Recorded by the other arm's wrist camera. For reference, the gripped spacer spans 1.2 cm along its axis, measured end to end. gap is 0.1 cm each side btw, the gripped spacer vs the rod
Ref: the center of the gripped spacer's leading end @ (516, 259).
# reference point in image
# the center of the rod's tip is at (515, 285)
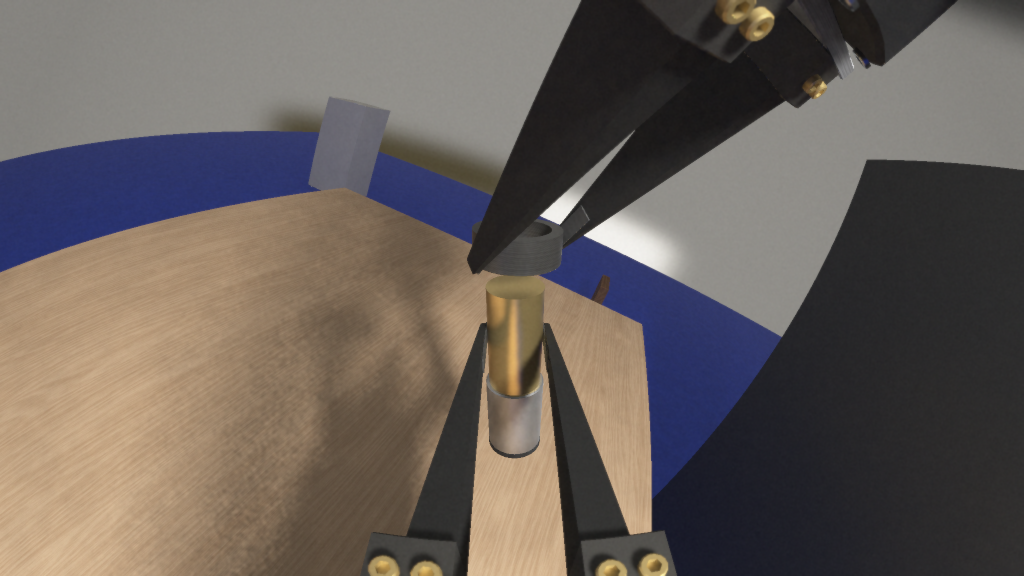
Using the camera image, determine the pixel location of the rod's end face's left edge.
(485, 285)
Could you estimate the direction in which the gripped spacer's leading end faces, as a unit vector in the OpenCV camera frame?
[-0.03, 0.91, 0.41]
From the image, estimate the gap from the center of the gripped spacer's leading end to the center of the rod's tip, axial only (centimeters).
1.1 cm
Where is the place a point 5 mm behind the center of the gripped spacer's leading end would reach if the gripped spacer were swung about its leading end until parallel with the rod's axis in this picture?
(516, 246)
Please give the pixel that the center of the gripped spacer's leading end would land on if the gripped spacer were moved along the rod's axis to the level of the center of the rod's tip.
(516, 286)
